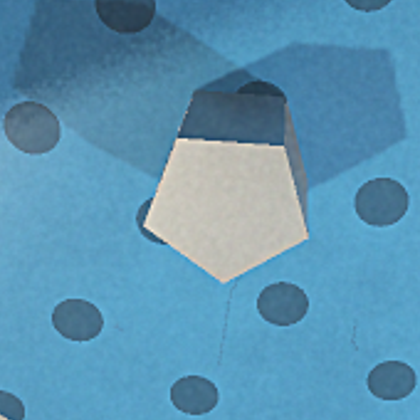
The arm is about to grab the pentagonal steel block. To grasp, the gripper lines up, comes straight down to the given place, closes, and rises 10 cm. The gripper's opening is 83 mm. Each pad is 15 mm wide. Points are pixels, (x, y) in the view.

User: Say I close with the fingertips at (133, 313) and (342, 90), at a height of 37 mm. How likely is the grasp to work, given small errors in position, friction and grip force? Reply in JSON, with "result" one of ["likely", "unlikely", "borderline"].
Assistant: {"result": "borderline"}
